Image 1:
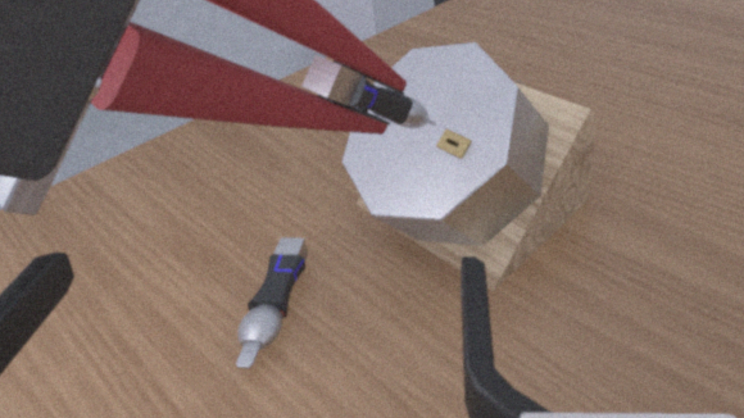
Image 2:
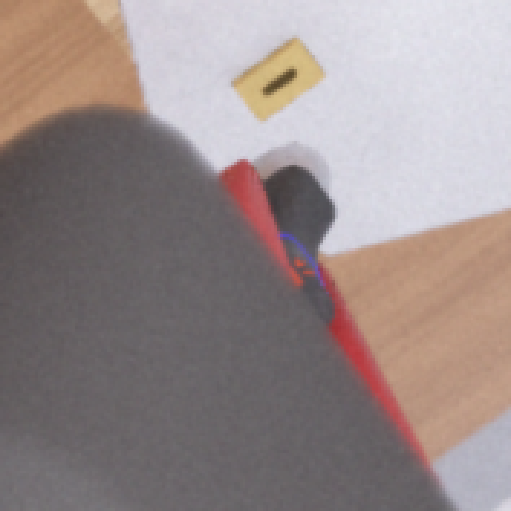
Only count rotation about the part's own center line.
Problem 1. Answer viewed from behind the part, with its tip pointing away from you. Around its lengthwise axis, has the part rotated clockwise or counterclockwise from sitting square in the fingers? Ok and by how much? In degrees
2° counterclockwise

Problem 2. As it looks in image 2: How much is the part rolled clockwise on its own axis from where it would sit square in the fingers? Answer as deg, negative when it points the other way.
-2
